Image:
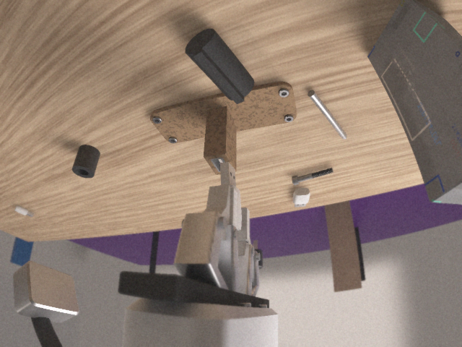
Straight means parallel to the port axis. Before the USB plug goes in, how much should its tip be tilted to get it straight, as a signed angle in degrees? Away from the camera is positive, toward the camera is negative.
+10°
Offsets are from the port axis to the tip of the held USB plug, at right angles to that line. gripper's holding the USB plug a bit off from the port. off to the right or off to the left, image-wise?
to the right
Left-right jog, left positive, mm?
4 mm
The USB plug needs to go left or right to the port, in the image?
Left
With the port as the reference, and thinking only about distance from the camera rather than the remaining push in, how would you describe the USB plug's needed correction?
Further from the camera
